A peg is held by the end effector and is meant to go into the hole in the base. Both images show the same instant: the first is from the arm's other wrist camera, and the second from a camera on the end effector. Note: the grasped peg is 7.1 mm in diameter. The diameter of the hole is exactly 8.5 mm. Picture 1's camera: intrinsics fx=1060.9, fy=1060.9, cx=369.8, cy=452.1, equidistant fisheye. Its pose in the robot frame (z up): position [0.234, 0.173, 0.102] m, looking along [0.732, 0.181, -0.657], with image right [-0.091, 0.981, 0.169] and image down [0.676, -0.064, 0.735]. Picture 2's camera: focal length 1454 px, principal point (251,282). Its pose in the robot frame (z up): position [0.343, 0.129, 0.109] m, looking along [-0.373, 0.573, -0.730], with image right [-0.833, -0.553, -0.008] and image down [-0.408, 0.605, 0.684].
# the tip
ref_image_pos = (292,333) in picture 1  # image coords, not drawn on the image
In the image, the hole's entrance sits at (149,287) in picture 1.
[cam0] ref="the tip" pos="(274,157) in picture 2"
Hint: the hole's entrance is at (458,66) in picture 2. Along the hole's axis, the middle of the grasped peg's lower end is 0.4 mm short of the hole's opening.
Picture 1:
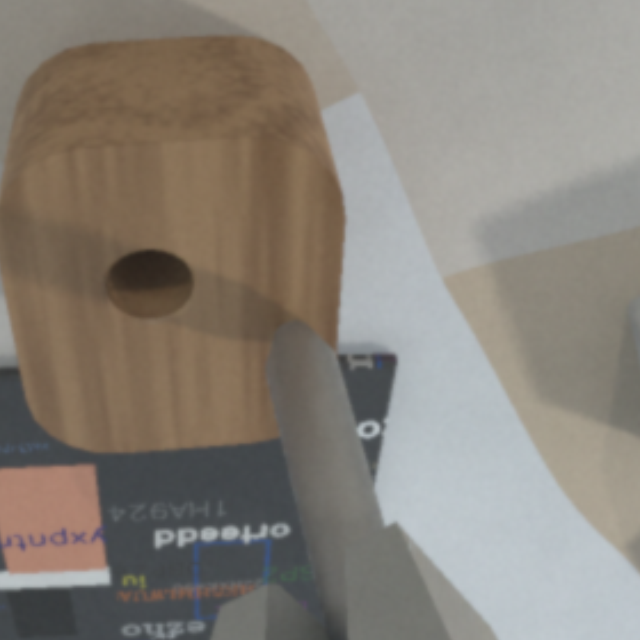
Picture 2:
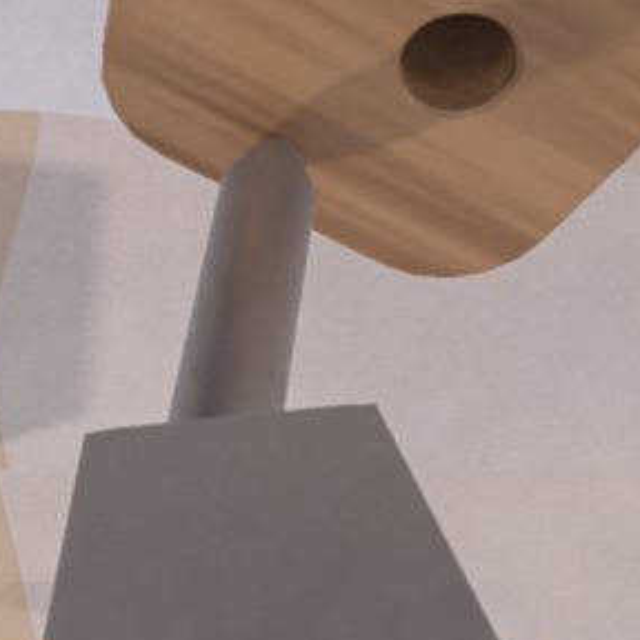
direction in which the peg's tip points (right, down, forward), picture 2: [0.13, -0.68, 0.72]
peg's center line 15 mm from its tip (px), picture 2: (248,295)
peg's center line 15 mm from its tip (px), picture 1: (323,450)
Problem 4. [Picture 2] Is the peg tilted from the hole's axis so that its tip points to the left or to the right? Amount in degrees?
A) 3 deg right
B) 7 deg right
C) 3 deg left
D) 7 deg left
B
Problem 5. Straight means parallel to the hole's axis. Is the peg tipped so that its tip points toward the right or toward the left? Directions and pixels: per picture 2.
Its tip points toward the right.
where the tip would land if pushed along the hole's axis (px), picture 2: (274,154)
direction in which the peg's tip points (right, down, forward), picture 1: [-0.23, -0.79, 0.57]
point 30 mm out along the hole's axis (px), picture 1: (159,535)
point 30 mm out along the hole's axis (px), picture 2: (509,370)
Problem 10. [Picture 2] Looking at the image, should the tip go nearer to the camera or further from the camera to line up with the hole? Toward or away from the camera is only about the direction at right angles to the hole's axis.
nearer
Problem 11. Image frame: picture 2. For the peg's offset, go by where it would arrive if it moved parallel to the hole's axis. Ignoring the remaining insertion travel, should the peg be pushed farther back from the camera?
No.
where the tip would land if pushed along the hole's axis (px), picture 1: (292,331)
